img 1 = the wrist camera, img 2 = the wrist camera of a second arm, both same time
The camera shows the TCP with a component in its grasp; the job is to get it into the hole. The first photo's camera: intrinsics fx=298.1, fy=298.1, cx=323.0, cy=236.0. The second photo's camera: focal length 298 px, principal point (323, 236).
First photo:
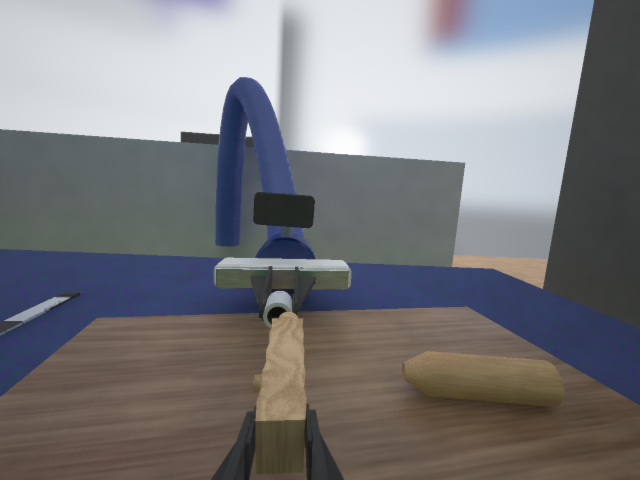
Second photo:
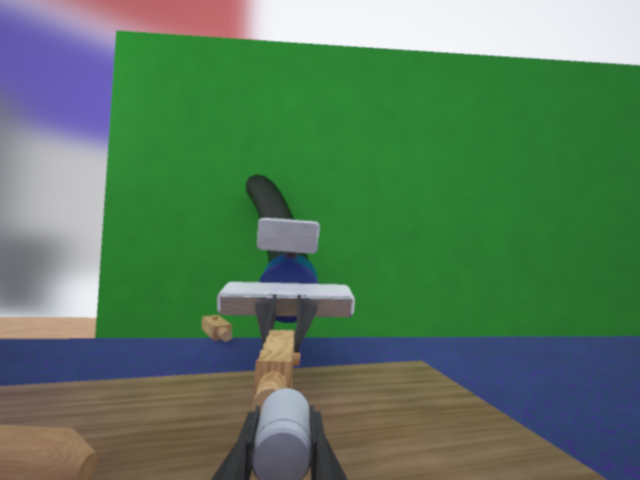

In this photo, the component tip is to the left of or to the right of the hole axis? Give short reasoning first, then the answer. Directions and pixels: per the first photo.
Tip at (288, 321), hole at (277, 316)
Gap along the axis ≈ 6.9 mm
Pushed straight in, it lands at (288, 316)
Its miss has a component of 11.1 px to the right
Scale that way ≈ 1.5 px/mm
Offset = 11.1 / 1.5 = 7.4 mm
=> Right

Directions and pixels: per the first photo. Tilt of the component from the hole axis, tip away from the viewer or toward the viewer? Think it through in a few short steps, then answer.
If it were straight, the component would be seen about 23° from end-on
It's seen about 26° from end-on
Its tail end leans 26 - 23 = 3° away from the viewer, so its tip points toward the viewer
=> Toward
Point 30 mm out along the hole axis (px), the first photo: (274, 336)
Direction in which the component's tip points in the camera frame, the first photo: [-0.09, -0.18, 0.98]
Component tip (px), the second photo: (268, 404)
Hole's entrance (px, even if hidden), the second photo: (285, 412)
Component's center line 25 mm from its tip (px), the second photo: (273, 381)
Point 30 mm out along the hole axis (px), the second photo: (288, 379)
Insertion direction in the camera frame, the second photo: [0.08, -0.04, -1.00]
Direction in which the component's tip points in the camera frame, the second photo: [0.08, -0.09, -0.99]
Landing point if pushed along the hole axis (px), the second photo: (266, 413)

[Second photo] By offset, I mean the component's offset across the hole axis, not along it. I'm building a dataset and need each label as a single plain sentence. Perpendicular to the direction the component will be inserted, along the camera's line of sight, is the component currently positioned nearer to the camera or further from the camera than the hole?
It is positioned further from the camera.

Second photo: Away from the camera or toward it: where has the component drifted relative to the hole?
Away from it
